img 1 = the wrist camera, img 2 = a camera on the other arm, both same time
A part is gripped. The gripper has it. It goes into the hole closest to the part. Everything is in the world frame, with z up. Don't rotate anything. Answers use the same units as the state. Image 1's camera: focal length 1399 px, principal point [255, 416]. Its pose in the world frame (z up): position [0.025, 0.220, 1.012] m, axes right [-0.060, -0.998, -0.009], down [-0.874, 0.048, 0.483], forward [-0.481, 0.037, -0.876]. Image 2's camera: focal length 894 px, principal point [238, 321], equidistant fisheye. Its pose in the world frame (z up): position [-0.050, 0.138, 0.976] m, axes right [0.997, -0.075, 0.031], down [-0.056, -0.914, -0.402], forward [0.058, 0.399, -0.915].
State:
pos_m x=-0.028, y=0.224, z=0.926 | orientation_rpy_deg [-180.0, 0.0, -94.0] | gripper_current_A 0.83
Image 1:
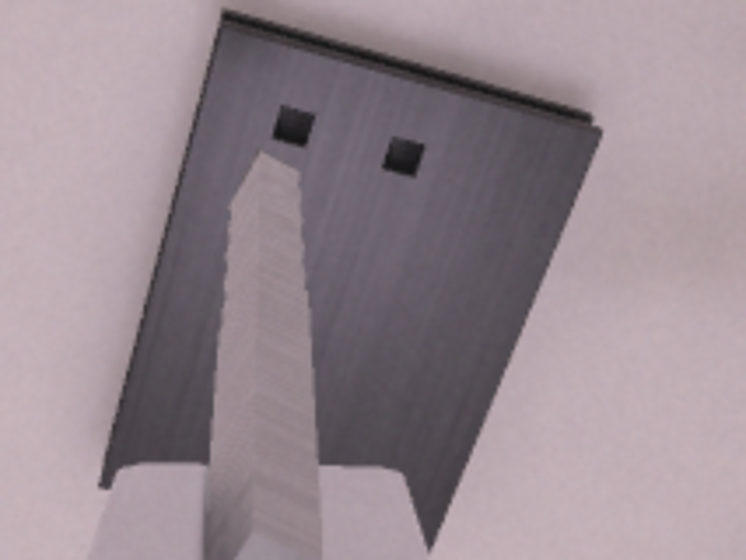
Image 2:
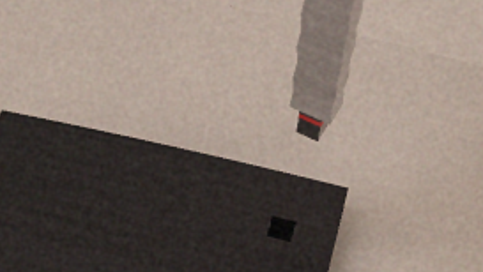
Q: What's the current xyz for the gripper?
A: x=-0.028, y=0.224, z=0.926

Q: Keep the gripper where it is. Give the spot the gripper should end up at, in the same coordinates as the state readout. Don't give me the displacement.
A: x=-0.028, y=0.224, z=0.926

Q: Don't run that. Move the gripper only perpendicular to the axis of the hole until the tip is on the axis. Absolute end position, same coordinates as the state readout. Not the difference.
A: x=-0.031, y=0.220, z=0.926
